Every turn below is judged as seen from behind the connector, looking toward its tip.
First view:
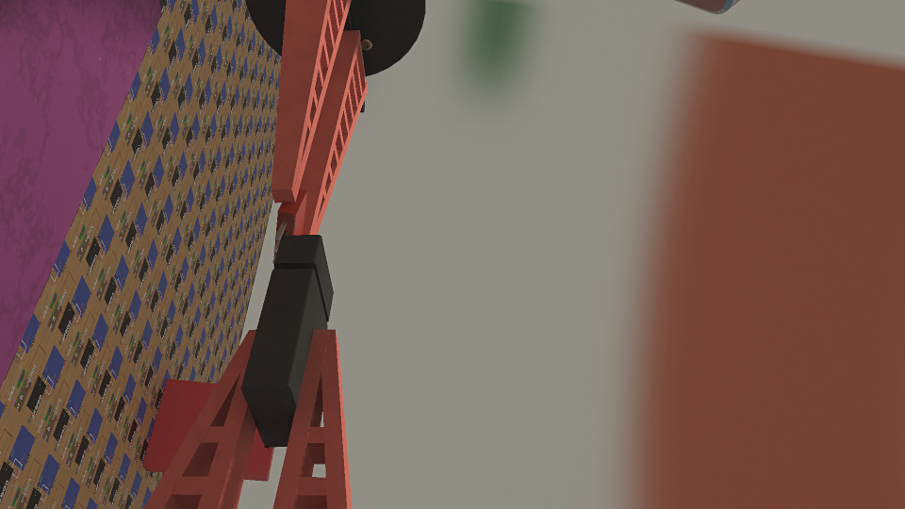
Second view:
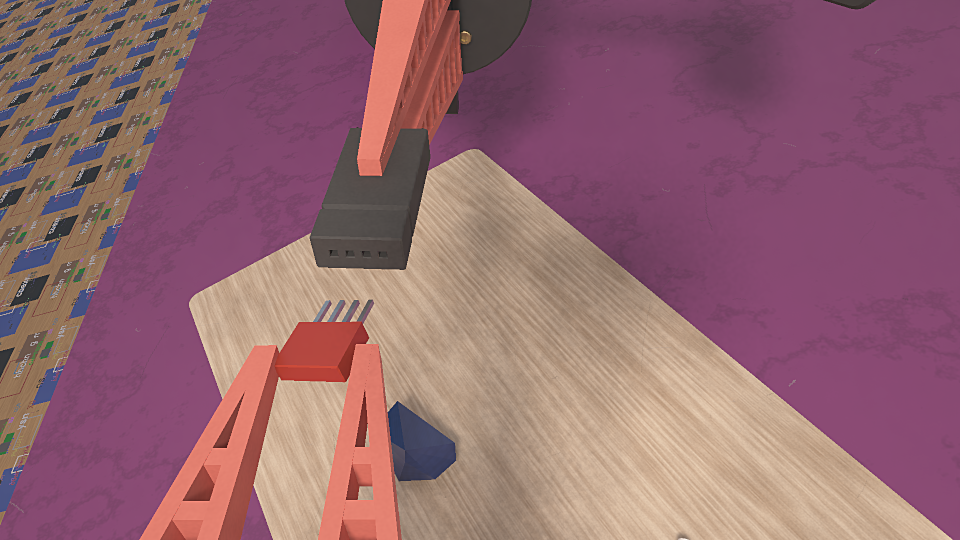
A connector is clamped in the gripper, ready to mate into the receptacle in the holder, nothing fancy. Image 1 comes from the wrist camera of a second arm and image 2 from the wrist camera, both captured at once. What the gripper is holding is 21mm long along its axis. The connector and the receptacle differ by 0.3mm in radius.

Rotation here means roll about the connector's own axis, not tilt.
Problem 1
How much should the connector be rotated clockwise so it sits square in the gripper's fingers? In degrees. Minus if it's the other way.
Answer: 13
